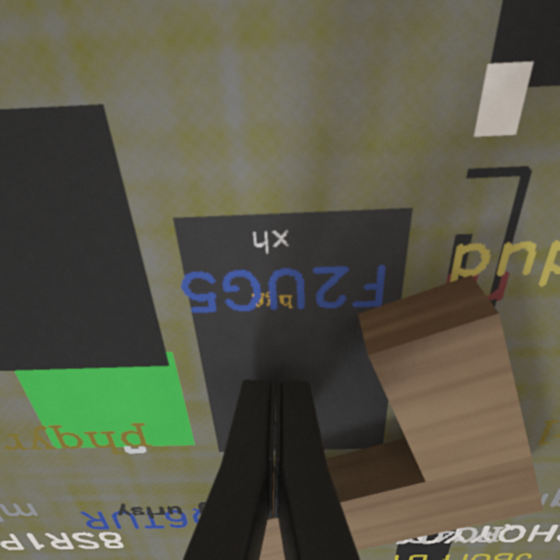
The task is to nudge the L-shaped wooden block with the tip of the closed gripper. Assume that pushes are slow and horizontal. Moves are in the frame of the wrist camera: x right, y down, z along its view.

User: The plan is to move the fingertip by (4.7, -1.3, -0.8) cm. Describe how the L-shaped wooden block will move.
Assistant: It slides, and turns clockwise by about 35° (seen from above).

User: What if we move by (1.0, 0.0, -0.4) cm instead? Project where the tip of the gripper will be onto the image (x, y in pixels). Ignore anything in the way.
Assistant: (323, 417)

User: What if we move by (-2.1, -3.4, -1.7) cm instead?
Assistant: (151, 244)
